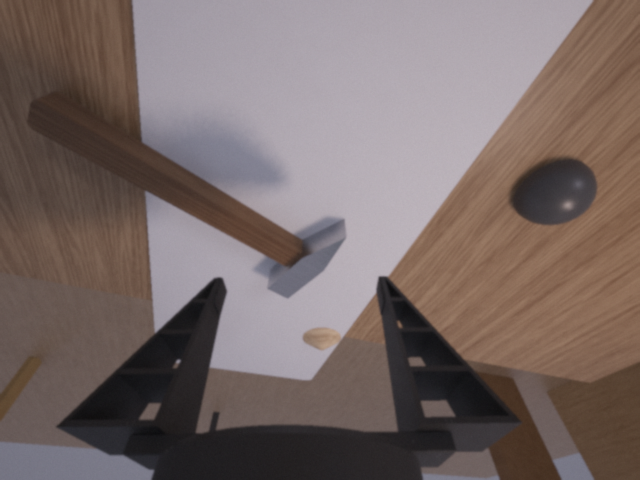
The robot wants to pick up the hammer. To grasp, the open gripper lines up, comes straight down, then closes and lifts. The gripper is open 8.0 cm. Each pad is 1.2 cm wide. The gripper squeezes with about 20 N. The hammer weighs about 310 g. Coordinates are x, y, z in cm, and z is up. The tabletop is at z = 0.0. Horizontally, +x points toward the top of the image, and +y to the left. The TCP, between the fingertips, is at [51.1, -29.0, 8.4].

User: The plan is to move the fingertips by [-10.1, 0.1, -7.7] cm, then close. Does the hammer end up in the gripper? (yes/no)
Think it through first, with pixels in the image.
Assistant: Open fingertips: [266, 289] and [350, 288]
Their height above the table: 0.7 cm
Way in: clear.
The fingers overlap it by 1.5 cm from their tips.
They only catch its edge, so the first finger pushes it aside.
Answer: no

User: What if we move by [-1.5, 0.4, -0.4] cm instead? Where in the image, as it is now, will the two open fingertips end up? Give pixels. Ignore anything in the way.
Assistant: [224, 295] and [365, 294]

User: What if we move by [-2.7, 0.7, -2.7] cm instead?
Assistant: [232, 279] and [354, 278]

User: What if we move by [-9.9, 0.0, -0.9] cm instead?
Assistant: [255, 358] and [358, 357]

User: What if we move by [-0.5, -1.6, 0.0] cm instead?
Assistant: [257, 290] and [405, 289]

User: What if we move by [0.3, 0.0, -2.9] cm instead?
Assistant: [235, 243] and [370, 241]

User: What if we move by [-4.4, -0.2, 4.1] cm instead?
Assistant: [228, 398] and [381, 397]

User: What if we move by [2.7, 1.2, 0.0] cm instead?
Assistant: [187, 246] and [359, 245]

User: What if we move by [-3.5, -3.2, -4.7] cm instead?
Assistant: [295, 264] and [405, 263]
